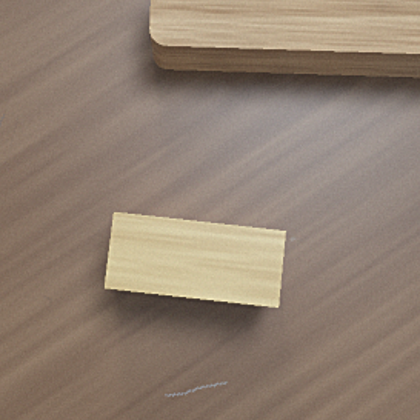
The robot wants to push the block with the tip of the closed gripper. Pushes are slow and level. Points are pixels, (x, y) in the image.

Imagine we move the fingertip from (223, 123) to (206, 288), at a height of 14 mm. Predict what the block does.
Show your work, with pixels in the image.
In the image, it goes mostly down.
The center of mass is at (194, 260).
The push's line passes right of the center of mass.
Pushing down, right of the center of mass, turns it clockwise.
Answer: It slides, and turns clockwise by about 45° (seen from above).
